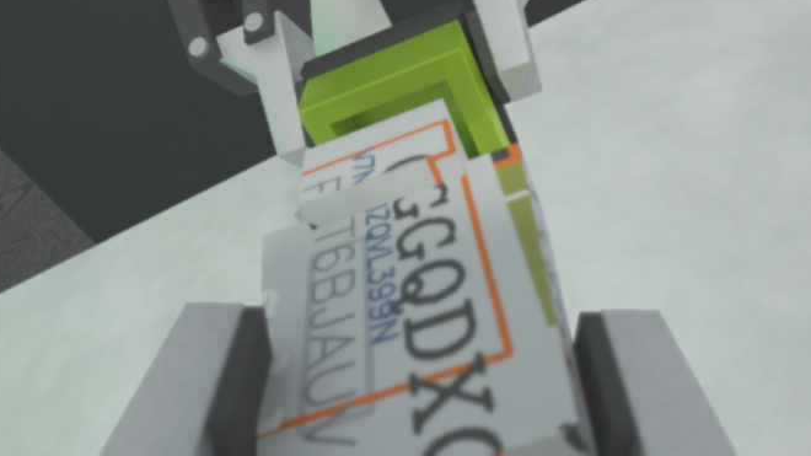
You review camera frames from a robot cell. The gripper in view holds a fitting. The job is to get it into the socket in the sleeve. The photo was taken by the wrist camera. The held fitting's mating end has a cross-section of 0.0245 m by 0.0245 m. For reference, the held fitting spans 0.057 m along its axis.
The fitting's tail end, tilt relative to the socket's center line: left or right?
right

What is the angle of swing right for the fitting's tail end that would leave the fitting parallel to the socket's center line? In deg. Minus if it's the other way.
-5
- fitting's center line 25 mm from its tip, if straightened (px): (393, 278)
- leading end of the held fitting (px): (400, 177)

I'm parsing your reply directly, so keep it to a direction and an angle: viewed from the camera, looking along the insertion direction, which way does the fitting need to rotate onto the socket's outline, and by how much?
counterclockwise 2°

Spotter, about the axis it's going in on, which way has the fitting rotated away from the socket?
Clockwise
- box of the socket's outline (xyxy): [329, 79, 491, 216]
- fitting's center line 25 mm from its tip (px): (410, 276)

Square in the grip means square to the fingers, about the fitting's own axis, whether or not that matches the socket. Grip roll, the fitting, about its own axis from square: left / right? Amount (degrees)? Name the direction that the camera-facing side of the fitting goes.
22 degrees left
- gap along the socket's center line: 16 mm
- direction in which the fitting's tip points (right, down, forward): [-0.07, -0.52, 0.85]

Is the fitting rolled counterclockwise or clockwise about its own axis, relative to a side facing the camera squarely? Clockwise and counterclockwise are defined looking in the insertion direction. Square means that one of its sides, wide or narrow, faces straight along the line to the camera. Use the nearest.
counterclockwise

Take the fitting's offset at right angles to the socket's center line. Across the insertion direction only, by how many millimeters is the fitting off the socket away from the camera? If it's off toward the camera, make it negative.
-5 mm

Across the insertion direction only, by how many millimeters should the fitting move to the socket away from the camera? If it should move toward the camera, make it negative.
+5 mm
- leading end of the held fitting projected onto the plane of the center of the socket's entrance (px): (403, 131)
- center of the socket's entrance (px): (412, 152)

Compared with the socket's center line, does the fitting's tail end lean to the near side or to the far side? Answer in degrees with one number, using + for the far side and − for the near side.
-1
